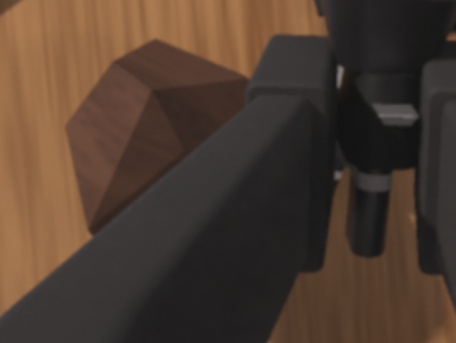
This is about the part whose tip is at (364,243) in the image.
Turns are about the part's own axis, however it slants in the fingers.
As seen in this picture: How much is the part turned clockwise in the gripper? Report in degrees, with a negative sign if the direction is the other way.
-10

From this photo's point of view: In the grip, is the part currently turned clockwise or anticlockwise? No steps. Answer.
anticlockwise

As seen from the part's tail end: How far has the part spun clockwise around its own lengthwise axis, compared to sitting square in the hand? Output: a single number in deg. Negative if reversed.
-10
